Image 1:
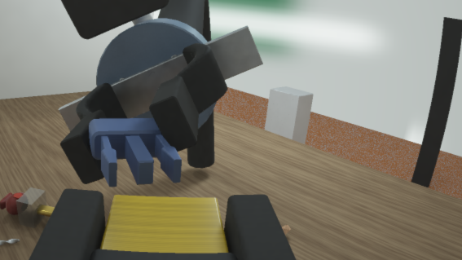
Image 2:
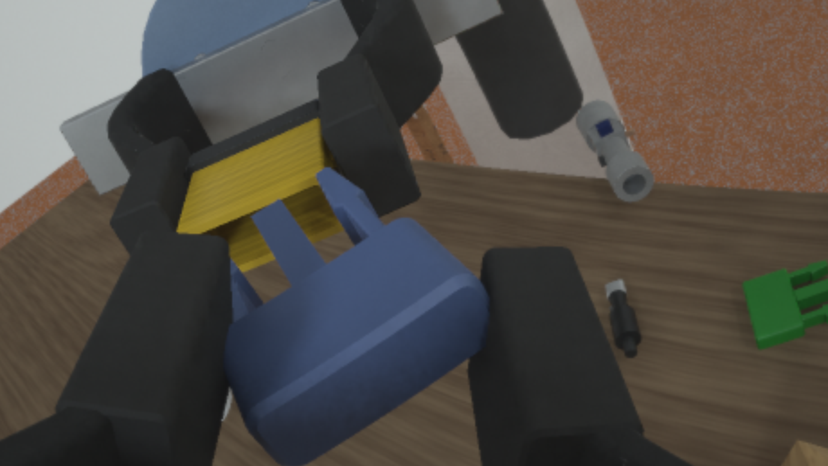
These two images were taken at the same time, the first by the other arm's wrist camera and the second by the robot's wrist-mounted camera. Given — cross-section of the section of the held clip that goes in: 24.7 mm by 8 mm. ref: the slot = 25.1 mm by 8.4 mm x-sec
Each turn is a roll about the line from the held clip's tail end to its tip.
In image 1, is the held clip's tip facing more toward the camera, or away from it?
Toward
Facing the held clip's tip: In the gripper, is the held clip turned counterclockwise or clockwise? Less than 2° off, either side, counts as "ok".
Clockwise
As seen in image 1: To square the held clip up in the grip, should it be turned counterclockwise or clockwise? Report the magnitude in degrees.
Counterclockwise, 29.9°
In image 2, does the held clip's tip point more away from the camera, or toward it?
Away
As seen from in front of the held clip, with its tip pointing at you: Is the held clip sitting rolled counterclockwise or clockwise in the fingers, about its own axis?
Clockwise
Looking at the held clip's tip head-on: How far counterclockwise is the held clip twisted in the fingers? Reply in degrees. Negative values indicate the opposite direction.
-29.9
